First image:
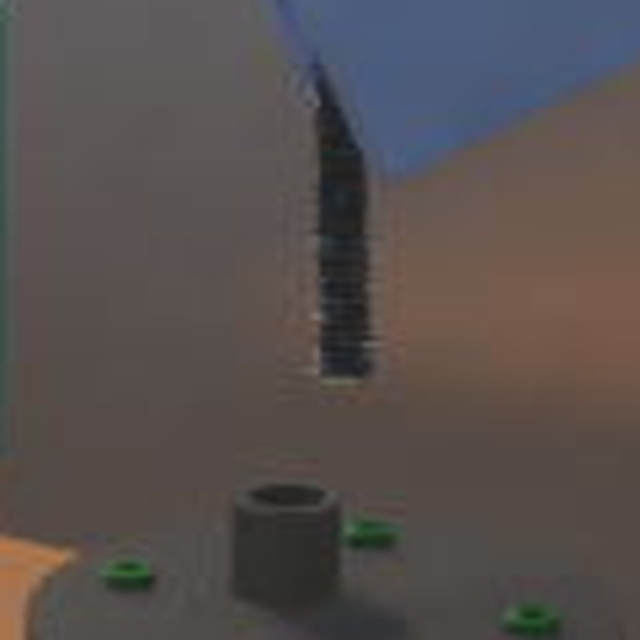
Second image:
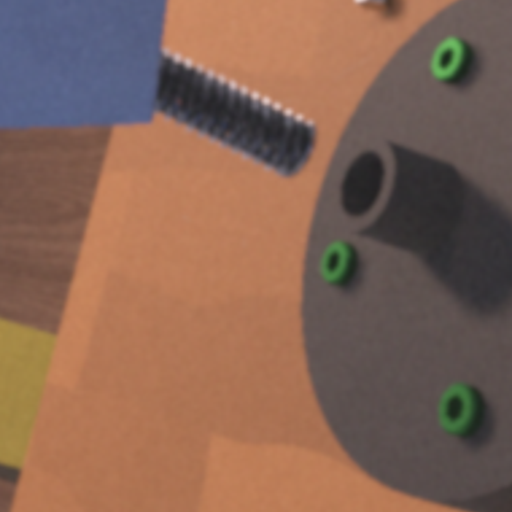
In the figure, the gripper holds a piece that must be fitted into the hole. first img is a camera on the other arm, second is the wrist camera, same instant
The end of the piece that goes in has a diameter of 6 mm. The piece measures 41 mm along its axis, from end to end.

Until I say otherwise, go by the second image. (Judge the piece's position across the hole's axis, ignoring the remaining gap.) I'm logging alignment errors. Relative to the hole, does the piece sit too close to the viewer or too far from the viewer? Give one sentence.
It sits too close to the viewer.
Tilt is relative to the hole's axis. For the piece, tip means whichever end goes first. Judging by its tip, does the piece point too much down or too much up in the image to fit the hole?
down
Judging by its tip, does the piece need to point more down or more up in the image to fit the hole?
up
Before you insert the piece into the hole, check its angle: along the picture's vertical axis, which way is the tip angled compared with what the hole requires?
Down
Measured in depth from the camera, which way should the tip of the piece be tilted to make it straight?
Away from the camera
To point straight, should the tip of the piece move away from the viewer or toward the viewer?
away
